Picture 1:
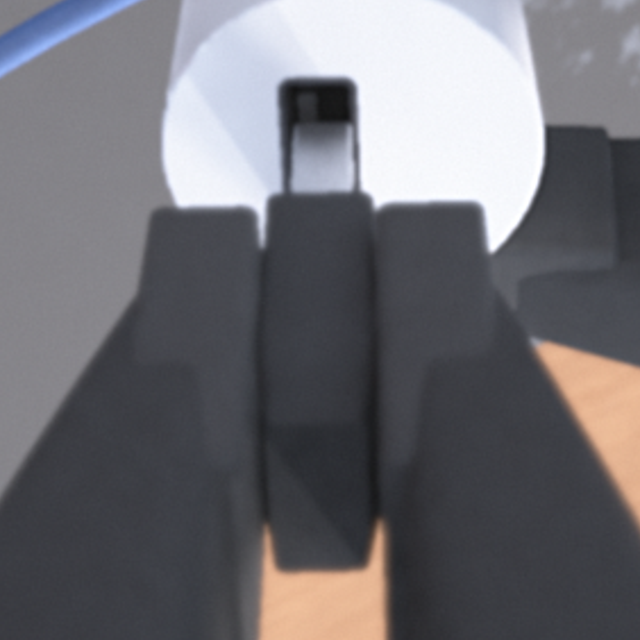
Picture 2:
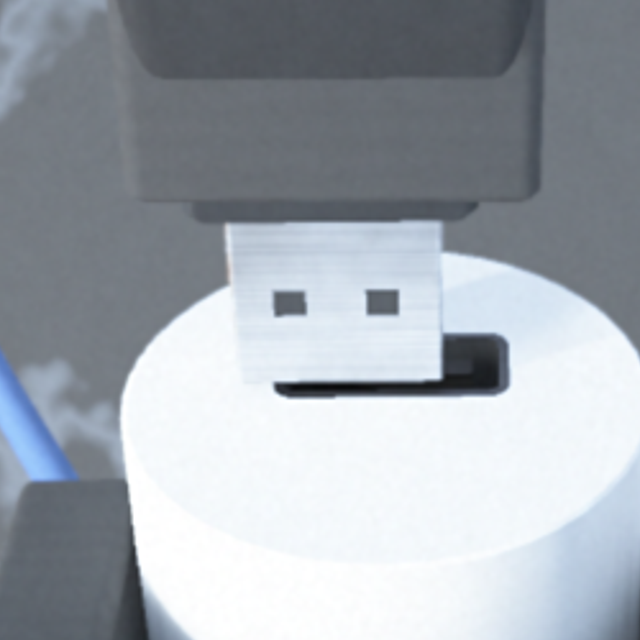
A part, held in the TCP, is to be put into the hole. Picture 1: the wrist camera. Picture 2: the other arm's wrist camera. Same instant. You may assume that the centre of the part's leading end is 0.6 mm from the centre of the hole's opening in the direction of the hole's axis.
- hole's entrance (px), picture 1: (320,150)
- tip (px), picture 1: (325,184)
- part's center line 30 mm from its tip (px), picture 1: (320,441)
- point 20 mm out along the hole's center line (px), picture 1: (316,306)
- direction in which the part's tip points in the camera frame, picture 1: [-0.01, -0.48, 0.87]
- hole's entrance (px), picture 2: (392,365)
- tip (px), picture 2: (341,361)
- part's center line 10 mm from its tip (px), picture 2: (334,217)
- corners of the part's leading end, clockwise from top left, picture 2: (243,340), (443,338), (443,382), (237,384)
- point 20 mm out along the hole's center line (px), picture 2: (382,66)
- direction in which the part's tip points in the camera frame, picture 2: [0.02, 0.84, 0.54]
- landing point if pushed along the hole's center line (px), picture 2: (342,369)
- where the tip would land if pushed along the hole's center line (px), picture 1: (325,180)
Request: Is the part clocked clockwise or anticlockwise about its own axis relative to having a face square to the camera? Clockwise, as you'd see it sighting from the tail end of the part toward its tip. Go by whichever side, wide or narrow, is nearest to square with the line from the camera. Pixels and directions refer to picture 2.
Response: clockwise
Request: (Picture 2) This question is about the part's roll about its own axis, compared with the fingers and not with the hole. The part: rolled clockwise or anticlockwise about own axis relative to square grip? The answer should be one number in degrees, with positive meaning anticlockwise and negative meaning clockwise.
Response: 0
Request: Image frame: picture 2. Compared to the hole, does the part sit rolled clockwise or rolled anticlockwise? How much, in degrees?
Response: 0°
